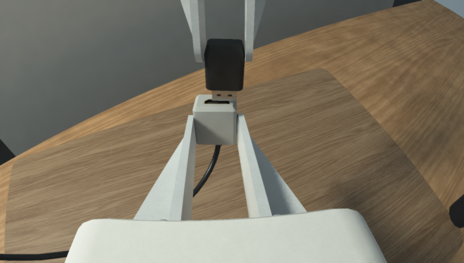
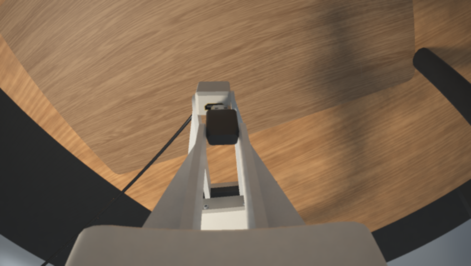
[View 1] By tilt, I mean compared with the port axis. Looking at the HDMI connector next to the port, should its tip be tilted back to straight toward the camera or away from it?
Its tip should be tilted back toward the camera.
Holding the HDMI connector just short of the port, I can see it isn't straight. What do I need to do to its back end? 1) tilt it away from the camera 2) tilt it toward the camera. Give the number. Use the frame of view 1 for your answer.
1
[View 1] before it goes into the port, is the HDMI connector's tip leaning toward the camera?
no
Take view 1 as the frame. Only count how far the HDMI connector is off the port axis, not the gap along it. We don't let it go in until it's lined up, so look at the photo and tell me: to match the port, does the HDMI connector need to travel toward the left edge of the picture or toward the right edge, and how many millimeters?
Toward the left edge, 4.4 mm
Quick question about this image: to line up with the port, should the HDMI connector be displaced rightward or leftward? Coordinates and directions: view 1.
It should be displaced leftward.
